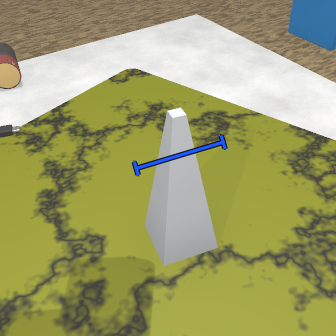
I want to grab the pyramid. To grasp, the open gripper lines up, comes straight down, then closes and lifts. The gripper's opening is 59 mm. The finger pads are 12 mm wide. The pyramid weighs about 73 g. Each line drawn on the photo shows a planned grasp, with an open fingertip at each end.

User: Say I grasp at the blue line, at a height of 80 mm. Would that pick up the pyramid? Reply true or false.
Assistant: true
